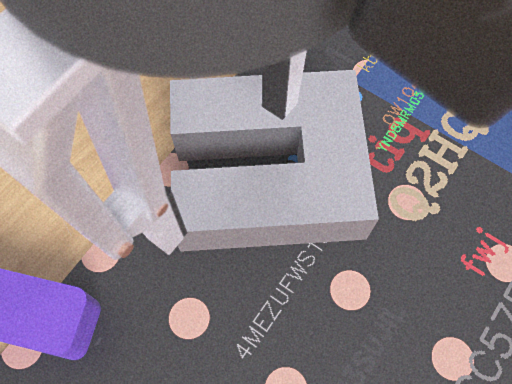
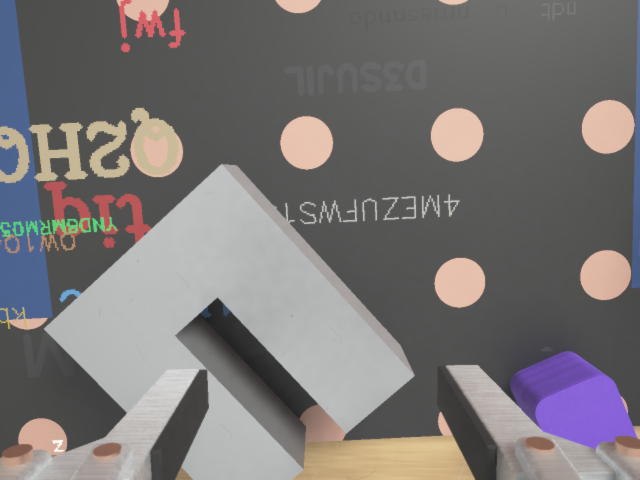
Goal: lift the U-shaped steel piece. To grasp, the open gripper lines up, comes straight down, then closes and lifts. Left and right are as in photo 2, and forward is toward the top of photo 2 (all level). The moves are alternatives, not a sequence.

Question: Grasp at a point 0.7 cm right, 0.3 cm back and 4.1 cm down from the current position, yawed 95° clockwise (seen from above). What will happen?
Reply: It swings in the fingers, since they grip too far from its center of mass.

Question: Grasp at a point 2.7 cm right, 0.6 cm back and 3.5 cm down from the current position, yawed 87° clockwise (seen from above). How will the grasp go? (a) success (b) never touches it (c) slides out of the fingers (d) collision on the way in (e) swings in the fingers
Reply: c
